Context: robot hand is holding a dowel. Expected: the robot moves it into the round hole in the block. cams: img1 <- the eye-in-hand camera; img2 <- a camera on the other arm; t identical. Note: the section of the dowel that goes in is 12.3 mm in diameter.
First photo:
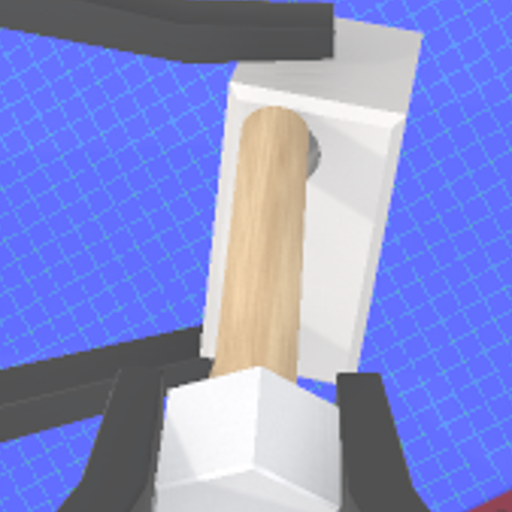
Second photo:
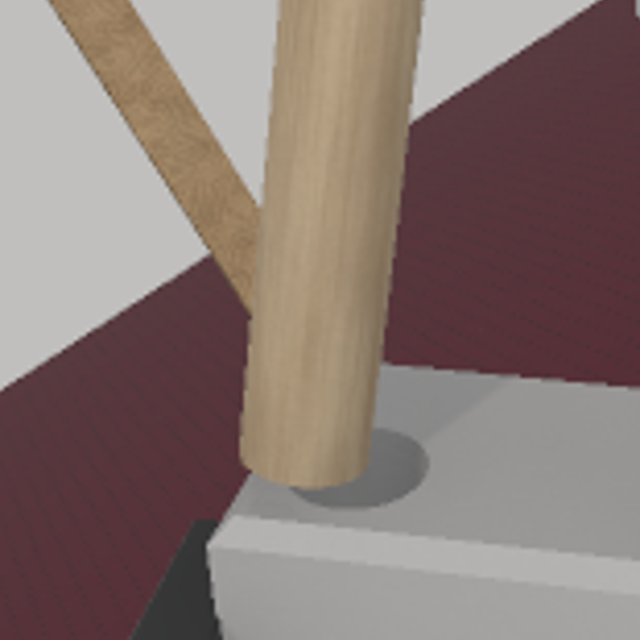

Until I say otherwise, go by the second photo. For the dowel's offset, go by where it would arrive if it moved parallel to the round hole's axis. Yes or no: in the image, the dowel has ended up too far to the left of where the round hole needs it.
Yes

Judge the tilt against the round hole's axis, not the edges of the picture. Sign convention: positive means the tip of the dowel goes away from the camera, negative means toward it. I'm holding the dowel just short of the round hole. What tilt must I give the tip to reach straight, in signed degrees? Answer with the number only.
5

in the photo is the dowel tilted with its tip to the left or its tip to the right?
left
